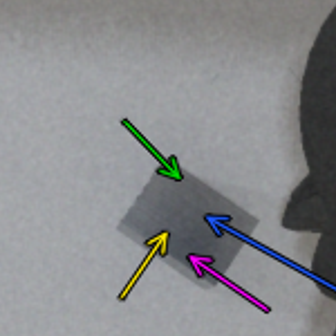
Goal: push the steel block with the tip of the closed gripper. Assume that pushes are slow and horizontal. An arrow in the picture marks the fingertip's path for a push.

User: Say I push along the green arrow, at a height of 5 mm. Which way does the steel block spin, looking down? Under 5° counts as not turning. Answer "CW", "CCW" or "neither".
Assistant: CW
